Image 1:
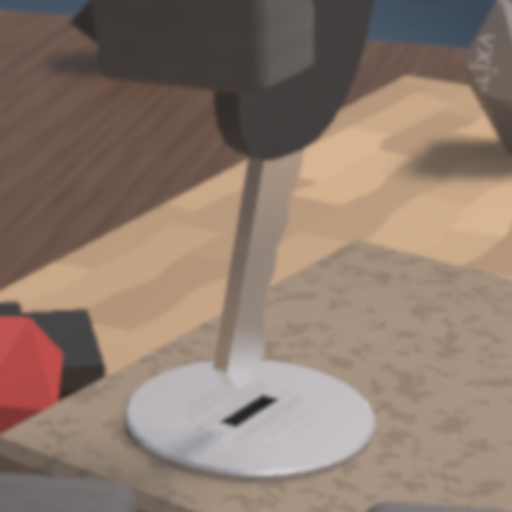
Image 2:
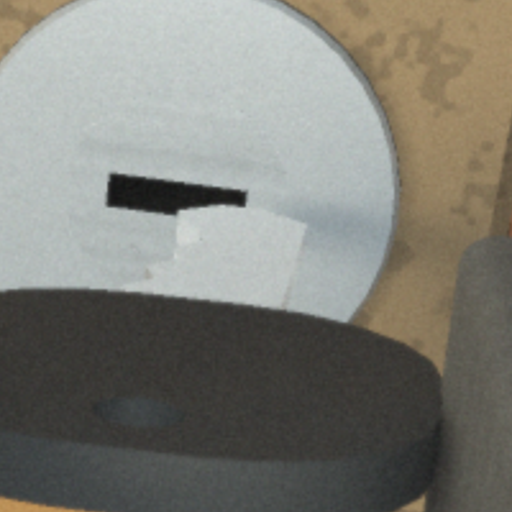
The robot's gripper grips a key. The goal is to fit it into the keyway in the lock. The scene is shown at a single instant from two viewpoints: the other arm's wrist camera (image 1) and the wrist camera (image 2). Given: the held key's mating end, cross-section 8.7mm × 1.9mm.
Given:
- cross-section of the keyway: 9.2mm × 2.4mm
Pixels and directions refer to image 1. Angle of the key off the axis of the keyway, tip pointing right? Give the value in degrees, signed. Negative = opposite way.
-7
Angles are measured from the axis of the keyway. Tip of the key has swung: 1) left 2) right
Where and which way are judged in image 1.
1
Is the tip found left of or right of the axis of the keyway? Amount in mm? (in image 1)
Left, 1.7 mm
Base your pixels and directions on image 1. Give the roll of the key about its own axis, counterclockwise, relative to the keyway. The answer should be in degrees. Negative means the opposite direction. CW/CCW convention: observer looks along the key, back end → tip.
3
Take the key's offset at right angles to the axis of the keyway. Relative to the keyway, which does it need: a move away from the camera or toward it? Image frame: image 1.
away
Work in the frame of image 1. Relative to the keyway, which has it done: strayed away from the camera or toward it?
toward
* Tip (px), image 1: (236, 383)
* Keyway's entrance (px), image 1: (249, 411)
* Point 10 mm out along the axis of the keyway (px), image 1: (253, 331)
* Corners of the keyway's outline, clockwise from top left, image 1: (218, 422), (262, 394), (279, 399), (235, 428)
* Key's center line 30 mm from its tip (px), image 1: (283, 117)
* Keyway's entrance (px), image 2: (176, 198)
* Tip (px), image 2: (240, 221)
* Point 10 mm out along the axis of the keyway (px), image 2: (165, 247)
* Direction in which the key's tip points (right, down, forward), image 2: [0.17, -0.26, 0.95]
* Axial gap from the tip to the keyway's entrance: 5.5 mm
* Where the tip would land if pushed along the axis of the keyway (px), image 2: (243, 195)
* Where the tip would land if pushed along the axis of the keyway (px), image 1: (234, 426)
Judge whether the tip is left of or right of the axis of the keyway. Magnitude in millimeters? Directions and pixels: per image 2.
Right, 4.4 mm
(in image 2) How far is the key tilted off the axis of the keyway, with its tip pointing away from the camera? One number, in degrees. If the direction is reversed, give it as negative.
6
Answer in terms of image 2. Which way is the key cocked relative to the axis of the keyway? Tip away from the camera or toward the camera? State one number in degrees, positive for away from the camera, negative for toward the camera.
6
